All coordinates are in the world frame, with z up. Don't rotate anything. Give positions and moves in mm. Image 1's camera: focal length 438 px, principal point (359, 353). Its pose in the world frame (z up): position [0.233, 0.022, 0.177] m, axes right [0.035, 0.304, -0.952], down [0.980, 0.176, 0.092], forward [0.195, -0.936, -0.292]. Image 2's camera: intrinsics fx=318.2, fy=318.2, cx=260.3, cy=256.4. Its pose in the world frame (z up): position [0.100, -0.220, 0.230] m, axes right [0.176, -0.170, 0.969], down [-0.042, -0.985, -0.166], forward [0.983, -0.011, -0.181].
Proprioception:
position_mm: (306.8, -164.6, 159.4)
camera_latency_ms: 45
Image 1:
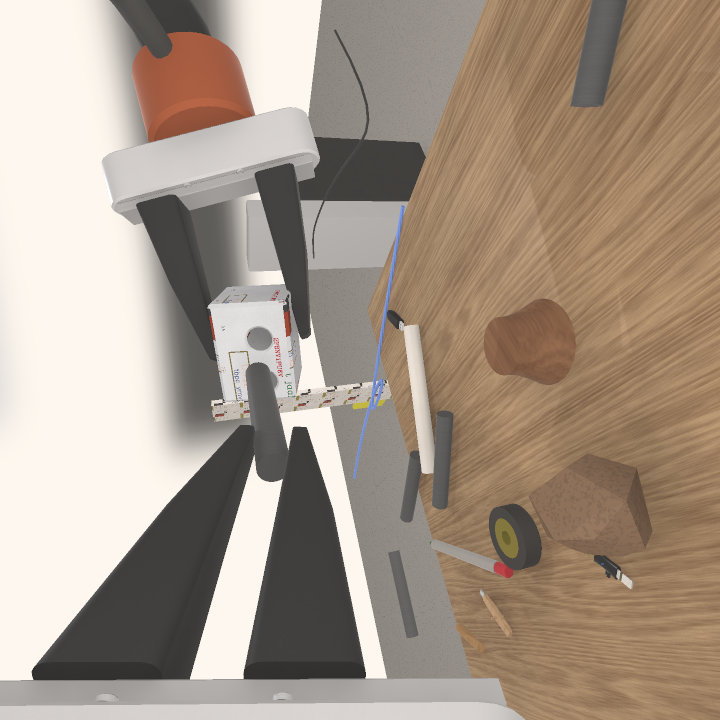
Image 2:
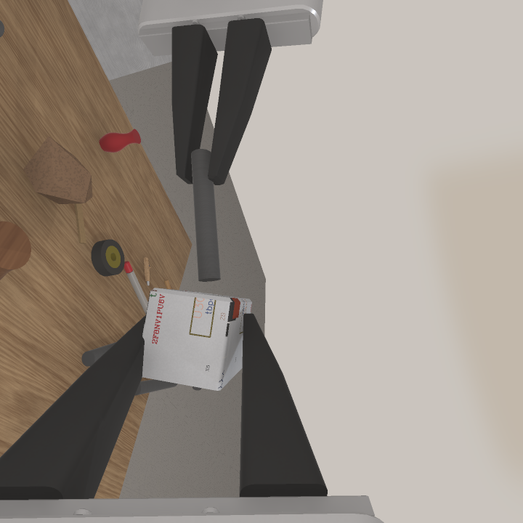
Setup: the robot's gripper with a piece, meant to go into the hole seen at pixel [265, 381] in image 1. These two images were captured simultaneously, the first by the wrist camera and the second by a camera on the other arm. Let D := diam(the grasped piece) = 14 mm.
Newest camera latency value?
45 ms
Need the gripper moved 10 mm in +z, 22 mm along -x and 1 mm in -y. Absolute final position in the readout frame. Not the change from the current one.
(284.8, -165.6, 169.4)
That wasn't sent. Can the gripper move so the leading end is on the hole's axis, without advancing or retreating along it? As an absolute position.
(316.4, -165.9, 157.3)
